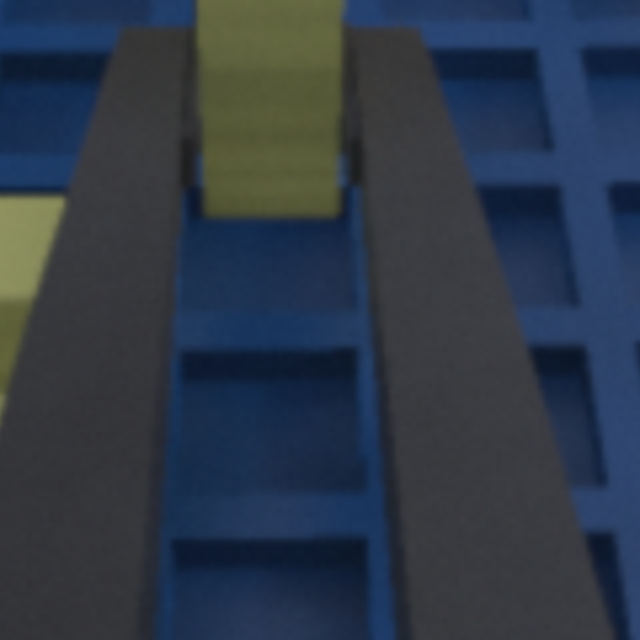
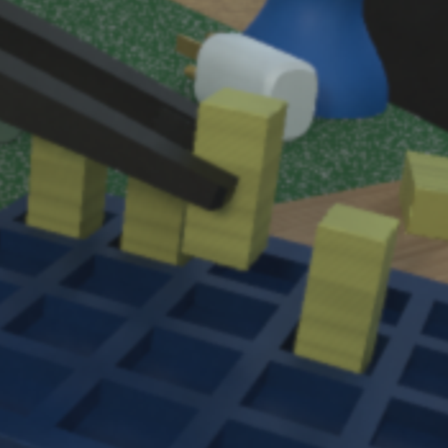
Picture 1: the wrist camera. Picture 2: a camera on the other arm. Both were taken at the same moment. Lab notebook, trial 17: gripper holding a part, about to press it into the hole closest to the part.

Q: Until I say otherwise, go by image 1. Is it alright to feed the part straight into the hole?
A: Yes. It's lined up and straight, so push it straight in.
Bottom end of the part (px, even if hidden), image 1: [271, 174]
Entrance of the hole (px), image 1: [267, 247]
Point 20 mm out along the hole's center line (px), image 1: [266, 119]
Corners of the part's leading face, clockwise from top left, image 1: [212, 133], [329, 132], [332, 216], [209, 217]
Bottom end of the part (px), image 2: [224, 251]
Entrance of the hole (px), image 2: [223, 310]
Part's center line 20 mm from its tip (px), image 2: [237, 160]
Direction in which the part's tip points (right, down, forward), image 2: [-0.04, 0.89, 0.46]
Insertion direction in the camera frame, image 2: [-0.04, 0.89, 0.46]
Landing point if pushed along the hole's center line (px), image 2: [216, 308]
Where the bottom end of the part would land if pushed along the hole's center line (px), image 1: [271, 257]
